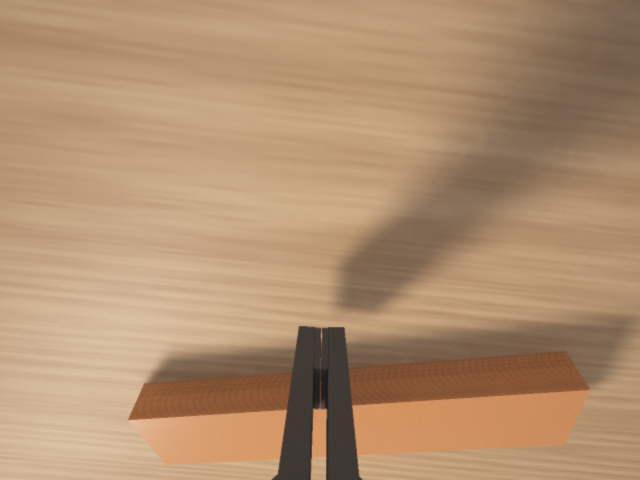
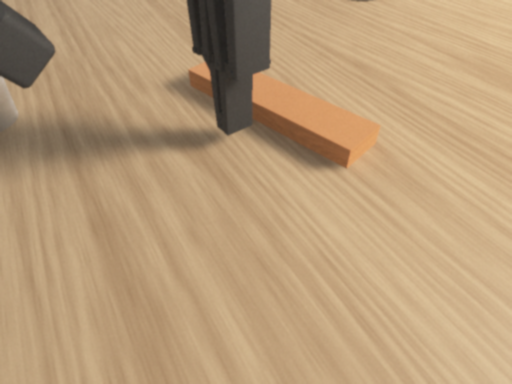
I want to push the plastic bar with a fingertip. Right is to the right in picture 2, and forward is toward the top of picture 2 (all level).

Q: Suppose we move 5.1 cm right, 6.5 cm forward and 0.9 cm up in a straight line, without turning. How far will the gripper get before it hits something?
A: About 1.8 cm
